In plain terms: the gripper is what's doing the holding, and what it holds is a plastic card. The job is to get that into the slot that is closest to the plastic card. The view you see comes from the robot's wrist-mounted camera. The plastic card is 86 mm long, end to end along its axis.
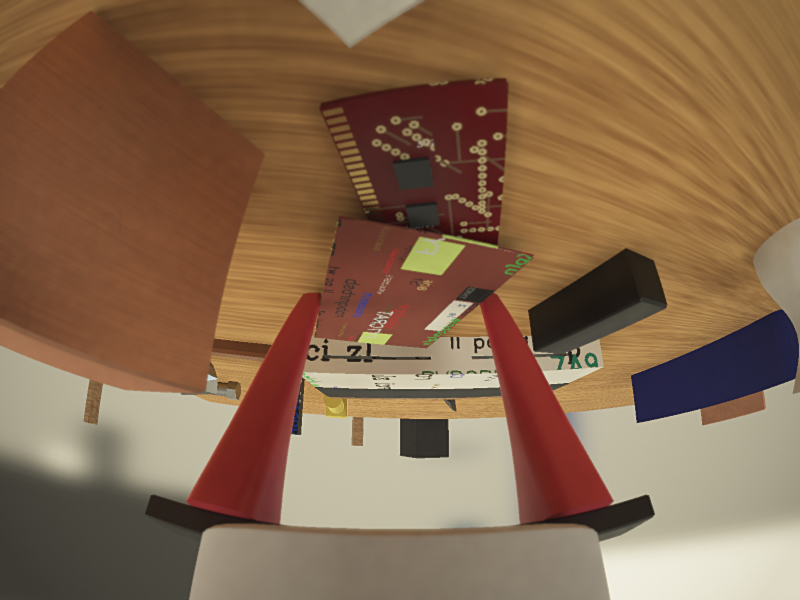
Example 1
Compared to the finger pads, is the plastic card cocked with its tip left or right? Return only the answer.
Left
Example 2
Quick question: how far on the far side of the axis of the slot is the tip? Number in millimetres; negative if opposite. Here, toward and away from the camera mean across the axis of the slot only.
+4.2
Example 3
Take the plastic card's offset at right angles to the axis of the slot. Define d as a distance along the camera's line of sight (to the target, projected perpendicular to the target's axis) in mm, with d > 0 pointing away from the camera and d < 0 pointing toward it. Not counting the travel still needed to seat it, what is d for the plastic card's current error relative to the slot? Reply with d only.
4.2
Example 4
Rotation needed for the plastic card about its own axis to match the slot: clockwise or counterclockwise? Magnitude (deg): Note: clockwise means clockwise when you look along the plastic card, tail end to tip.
0°
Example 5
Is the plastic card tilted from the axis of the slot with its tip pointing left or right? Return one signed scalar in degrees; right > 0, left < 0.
-17
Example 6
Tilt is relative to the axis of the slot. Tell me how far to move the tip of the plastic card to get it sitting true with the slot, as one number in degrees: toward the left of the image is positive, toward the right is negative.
-17°
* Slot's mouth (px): (376, 357)
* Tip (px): (372, 342)
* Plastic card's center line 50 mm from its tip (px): (404, 297)
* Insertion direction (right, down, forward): [0.00, 0.41, 0.91]
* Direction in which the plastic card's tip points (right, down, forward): [-0.29, 0.41, 0.86]
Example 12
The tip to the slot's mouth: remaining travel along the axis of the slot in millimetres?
Can't tell exactly from nearly end-on: probably 0 to 18 mm. A look from the side would settle it.
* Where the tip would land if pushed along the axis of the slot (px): (374, 350)
